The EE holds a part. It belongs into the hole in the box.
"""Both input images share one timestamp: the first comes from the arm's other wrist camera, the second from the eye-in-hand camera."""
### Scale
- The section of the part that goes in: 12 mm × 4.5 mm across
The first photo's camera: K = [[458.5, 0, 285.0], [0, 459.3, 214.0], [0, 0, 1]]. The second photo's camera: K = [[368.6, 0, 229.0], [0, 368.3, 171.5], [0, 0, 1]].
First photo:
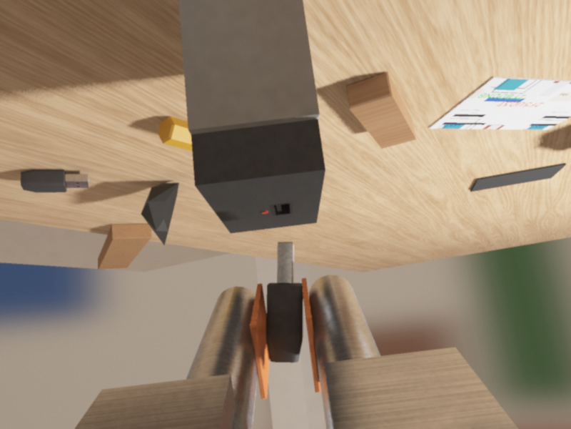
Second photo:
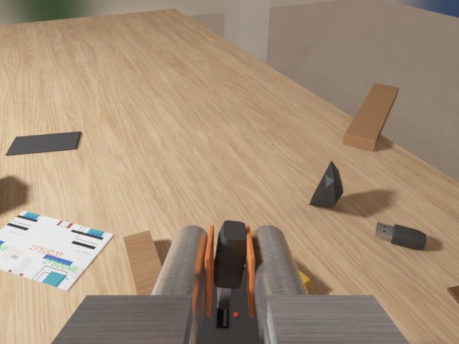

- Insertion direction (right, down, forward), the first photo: [-0.12, -0.96, 0.24]
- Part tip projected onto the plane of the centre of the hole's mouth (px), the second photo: [223, 313]
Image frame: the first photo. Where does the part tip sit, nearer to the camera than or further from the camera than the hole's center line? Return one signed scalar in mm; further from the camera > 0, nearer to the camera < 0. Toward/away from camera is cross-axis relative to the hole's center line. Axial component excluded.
1
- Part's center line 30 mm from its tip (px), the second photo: [233, 238]
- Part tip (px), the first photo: [286, 243]
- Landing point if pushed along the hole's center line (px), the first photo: [282, 210]
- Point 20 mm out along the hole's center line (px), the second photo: [222, 283]
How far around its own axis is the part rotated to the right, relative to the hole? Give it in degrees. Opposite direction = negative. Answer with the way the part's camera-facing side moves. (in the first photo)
-1
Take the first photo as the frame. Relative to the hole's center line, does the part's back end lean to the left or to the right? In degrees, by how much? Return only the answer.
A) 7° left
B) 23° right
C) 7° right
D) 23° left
A
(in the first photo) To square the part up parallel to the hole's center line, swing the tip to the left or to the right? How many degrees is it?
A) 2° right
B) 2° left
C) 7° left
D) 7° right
C
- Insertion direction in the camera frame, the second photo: [0.00, 0.82, 0.58]
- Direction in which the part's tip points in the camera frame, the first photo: [0.01, -0.99, 0.12]
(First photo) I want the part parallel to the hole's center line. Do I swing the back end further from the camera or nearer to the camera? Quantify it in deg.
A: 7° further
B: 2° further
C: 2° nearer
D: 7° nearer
D
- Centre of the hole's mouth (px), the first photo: [281, 209]
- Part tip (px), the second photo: [222, 297]
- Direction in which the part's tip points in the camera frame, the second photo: [-0.13, 0.87, 0.48]
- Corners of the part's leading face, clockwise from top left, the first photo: [277, 241], [292, 241], [294, 244], [279, 244]
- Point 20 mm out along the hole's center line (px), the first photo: [289, 274]
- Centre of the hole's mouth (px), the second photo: [223, 314]
